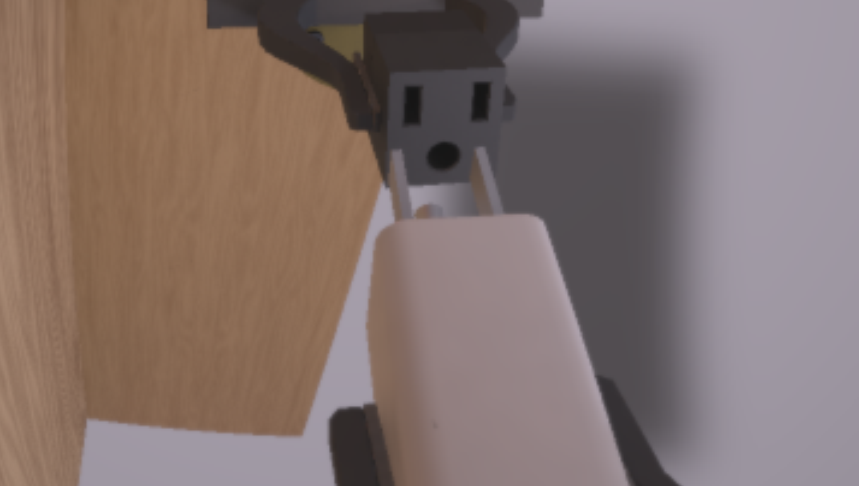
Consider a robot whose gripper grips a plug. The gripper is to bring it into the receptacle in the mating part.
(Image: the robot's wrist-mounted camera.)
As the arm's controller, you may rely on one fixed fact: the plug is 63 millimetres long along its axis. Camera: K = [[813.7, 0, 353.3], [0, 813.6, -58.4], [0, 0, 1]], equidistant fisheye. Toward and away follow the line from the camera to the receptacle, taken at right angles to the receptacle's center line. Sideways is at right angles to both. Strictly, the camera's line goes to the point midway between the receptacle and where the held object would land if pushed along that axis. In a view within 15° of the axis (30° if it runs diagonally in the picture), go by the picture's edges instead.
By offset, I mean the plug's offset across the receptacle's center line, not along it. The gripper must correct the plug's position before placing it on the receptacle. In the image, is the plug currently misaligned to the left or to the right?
To the left
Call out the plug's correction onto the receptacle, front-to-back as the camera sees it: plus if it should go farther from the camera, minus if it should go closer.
+4.7 mm
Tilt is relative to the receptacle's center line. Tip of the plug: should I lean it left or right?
Left.
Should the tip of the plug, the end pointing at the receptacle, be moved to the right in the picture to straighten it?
No
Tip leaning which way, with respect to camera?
Toward the camera.
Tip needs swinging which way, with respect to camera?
Away from the camera.
